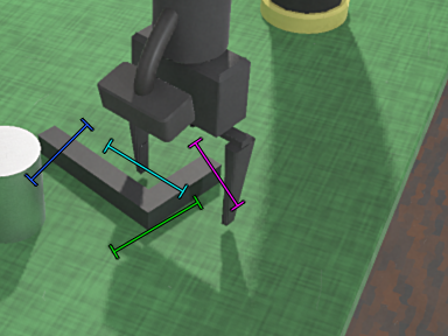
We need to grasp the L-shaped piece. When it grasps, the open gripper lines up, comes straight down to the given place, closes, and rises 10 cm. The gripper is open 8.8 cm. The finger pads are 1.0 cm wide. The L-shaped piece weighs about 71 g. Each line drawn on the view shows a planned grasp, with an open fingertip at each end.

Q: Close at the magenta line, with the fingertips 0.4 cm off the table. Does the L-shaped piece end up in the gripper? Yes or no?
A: No
